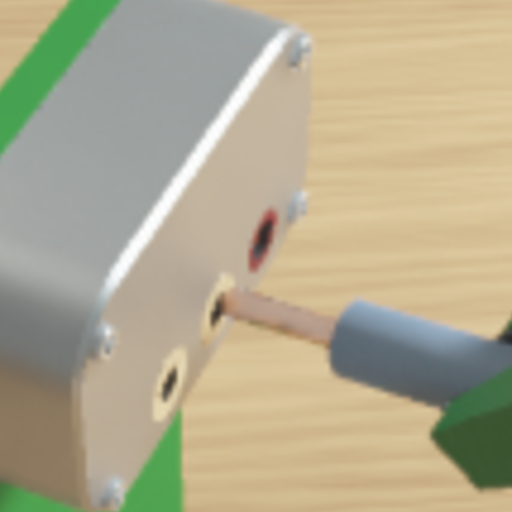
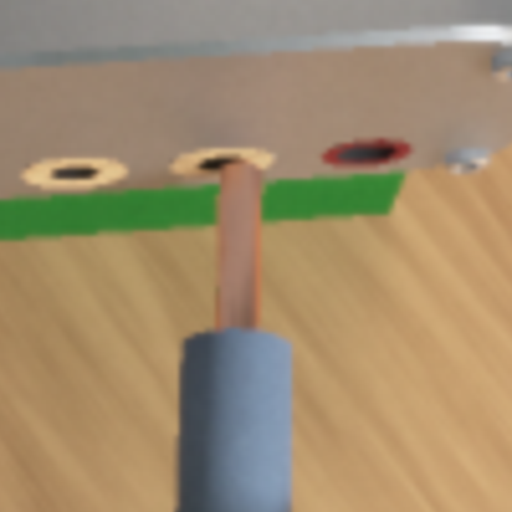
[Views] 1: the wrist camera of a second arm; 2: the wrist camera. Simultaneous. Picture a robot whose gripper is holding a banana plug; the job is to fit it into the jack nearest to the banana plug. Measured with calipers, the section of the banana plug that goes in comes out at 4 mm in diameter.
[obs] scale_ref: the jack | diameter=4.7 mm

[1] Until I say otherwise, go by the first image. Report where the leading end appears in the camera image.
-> [226, 300]
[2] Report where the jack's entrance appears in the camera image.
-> [217, 310]
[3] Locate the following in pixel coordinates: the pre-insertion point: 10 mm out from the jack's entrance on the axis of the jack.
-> [289, 335]
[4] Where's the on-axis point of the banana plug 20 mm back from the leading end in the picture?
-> [363, 342]
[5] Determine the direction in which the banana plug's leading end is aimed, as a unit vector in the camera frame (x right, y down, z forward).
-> [-0.88, -0.29, 0.38]
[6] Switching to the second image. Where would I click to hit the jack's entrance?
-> [222, 163]
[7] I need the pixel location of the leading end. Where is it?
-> [241, 165]
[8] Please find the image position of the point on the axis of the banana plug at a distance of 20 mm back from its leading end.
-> [236, 369]
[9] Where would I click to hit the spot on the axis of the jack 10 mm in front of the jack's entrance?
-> [230, 268]
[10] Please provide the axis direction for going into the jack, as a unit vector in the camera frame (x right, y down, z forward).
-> [-0.09, -0.99, 0.12]
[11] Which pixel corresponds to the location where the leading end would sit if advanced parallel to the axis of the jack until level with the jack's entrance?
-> [240, 161]
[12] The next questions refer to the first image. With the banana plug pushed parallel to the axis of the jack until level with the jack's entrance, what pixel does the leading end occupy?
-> [223, 299]
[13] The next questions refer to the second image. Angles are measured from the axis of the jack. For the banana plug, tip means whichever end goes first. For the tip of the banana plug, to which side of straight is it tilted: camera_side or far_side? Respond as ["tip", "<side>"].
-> ["tip", "far_side"]
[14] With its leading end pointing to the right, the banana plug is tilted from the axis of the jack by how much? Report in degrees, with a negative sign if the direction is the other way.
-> 6
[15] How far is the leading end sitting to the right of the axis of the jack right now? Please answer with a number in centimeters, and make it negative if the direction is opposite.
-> 0.2
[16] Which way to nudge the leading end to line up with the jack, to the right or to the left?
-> Left
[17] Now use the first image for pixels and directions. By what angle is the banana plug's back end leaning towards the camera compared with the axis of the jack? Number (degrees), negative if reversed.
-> 12
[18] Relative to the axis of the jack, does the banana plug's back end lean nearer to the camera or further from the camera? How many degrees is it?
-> 12° nearer
